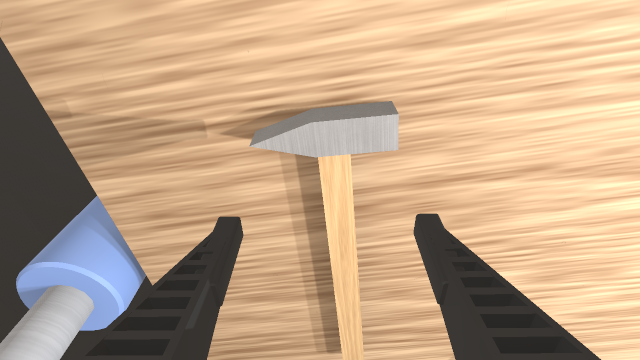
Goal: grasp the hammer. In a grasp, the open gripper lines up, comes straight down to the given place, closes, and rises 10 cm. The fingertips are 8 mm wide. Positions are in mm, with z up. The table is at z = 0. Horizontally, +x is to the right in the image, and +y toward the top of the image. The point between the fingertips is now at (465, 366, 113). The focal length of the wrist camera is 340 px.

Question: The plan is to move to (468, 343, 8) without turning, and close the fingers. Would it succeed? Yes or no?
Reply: Yes
